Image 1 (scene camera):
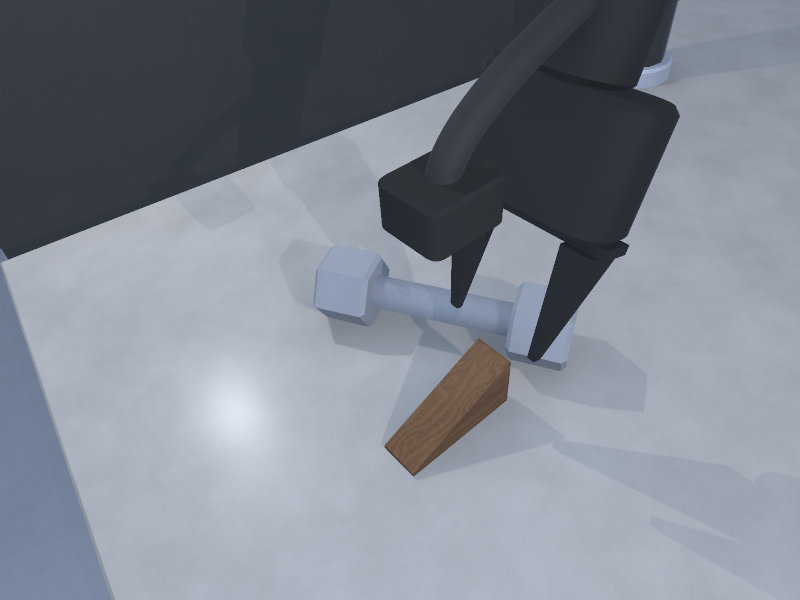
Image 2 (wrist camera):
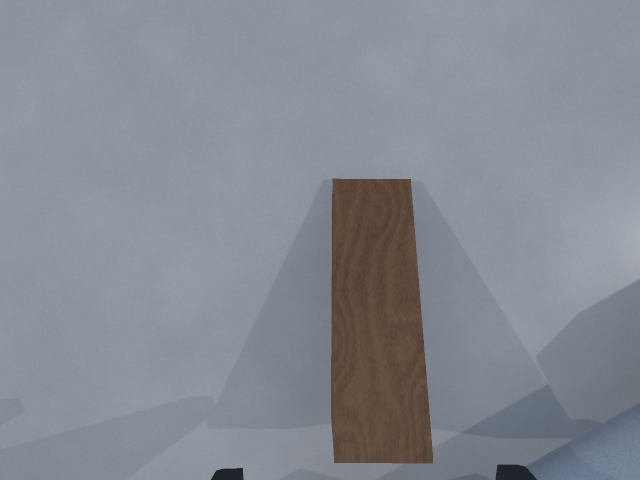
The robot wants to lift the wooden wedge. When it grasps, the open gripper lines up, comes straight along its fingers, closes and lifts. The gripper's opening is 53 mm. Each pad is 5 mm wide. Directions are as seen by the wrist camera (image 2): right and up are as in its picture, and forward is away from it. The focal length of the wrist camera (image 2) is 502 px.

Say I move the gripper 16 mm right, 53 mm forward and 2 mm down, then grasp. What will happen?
It's held firmly, and lifts cleanly.

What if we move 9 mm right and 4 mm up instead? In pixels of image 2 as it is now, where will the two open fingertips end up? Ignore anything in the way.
(285, 455) and (538, 452)

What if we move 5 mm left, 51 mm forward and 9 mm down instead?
(253, 428) and (423, 426)

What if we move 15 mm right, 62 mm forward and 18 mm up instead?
(317, 333) and (477, 331)
